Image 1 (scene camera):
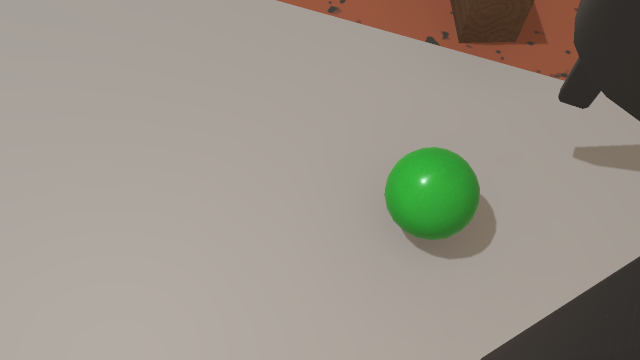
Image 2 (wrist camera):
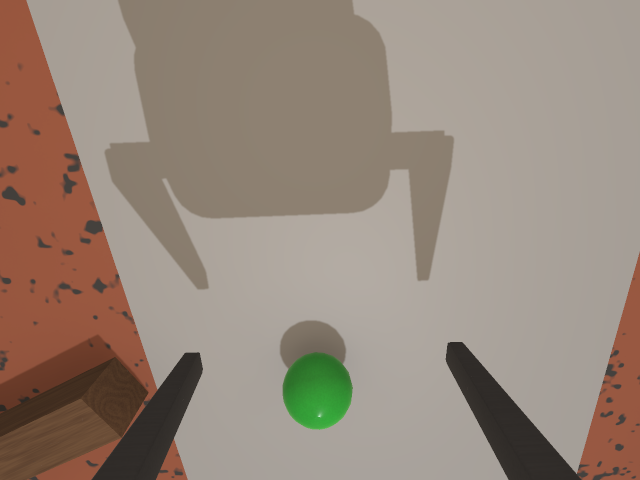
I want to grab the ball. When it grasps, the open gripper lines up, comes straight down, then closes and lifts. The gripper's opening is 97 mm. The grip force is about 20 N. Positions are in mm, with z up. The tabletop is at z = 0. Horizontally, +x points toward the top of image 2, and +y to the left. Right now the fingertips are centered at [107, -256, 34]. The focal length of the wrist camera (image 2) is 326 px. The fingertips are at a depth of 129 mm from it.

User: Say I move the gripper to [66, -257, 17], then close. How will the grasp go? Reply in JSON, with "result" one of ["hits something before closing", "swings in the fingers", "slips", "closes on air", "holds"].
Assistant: {"result": "holds"}

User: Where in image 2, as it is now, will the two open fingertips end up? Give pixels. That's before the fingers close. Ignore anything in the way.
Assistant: [223, 403] and [422, 395]

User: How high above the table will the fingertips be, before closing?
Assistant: 17 mm
